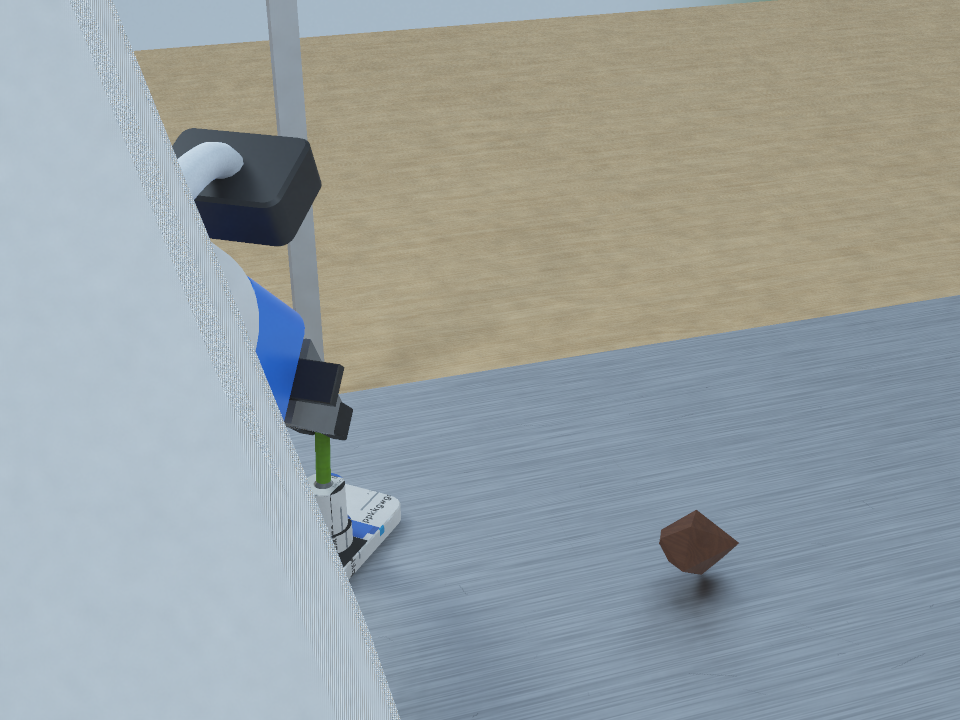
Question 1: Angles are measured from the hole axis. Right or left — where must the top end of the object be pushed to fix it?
It must be pushed to the left.
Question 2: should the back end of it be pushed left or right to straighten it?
left
